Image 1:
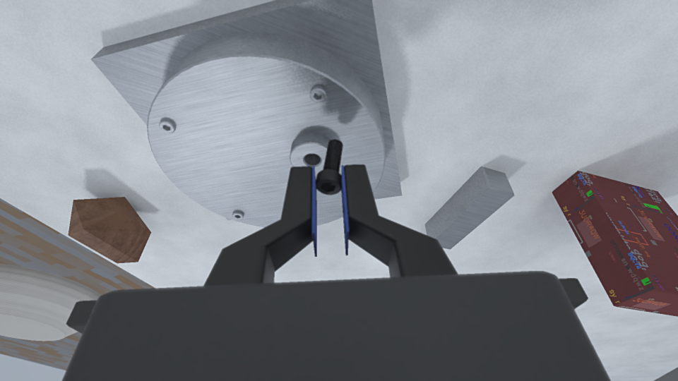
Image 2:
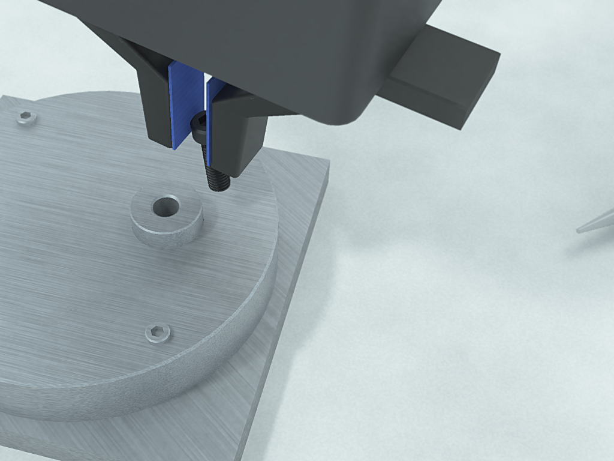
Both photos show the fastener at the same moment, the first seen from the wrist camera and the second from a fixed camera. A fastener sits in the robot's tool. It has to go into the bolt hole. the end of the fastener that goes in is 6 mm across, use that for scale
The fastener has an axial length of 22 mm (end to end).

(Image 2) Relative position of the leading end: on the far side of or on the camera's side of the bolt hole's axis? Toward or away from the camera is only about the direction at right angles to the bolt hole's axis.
Far side
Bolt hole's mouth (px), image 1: [312, 160]
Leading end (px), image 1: [335, 144]
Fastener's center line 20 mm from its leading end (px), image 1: [328, 183]
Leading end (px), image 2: [219, 184]
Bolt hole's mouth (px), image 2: [165, 205]
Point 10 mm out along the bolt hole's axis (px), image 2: [162, 179]
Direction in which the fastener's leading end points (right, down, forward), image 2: [0.05, 0.68, 0.73]
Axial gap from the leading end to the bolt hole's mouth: 2.8 mm
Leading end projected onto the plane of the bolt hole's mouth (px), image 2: [220, 191]
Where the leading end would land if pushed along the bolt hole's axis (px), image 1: [335, 139]
